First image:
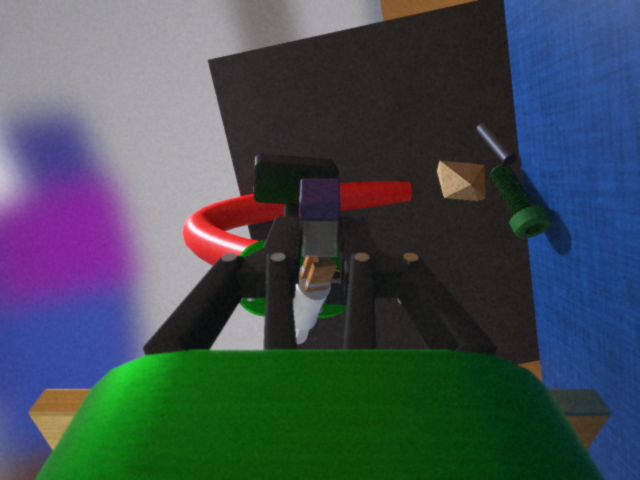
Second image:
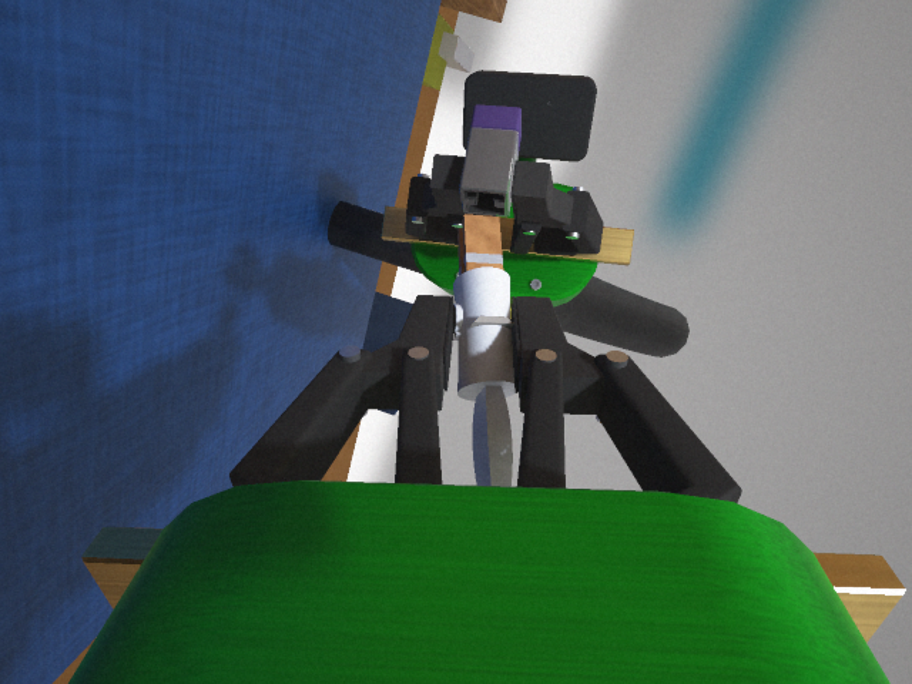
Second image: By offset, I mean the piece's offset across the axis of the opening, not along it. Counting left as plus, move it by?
-0.9 mm

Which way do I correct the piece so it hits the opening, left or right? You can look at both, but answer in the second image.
right

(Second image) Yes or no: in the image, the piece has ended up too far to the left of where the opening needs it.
Yes

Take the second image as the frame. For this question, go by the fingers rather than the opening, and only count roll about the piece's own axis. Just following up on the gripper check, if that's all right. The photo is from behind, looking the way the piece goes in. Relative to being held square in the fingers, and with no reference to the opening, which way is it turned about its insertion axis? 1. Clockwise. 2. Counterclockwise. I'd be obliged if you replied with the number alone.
1

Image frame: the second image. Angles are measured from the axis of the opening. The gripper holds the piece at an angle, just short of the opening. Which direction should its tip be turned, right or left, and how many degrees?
Right, 11 degrees

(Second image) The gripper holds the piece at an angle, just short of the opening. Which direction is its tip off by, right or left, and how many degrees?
Left, 11 degrees

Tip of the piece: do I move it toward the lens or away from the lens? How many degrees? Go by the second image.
Toward the lens, 6°

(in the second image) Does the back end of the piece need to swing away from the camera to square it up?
Yes

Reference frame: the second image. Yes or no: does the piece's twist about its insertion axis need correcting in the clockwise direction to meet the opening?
No

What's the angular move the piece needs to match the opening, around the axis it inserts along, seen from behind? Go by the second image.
16 degrees counterclockwise

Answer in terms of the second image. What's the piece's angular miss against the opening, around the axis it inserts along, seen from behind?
16 degrees clockwise

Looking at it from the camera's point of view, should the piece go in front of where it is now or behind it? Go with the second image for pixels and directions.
front

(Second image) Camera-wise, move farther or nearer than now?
Nearer

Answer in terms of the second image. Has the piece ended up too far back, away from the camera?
Yes
